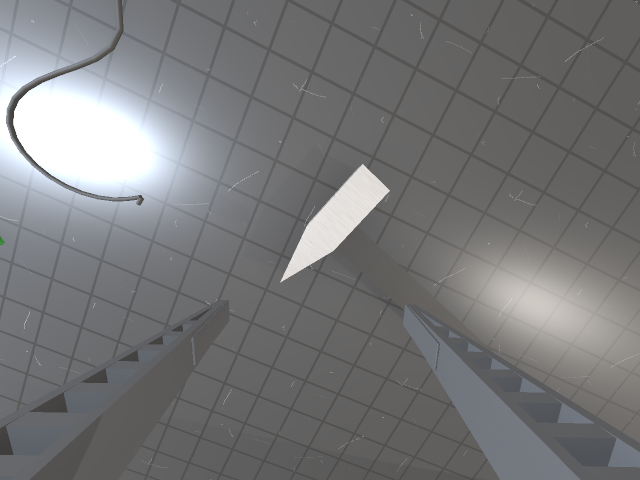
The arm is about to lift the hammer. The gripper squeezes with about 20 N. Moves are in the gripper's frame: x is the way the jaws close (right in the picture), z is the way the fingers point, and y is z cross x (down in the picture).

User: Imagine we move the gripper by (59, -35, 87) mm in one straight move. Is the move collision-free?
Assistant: No

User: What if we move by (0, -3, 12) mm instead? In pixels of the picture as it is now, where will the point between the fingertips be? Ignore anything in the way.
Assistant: (317, 298)

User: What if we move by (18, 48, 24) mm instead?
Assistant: (340, 359)

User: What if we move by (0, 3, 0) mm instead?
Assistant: (317, 316)

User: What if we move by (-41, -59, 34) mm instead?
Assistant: (258, 203)
